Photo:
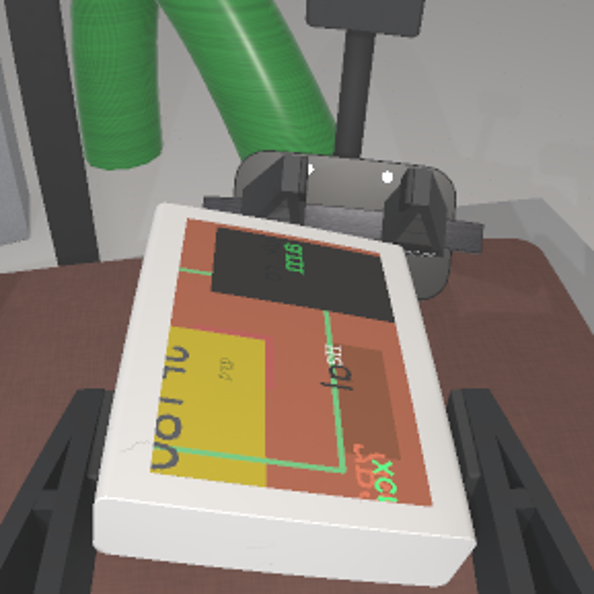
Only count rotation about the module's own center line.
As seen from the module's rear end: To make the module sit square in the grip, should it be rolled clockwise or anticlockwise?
Anticlockwise
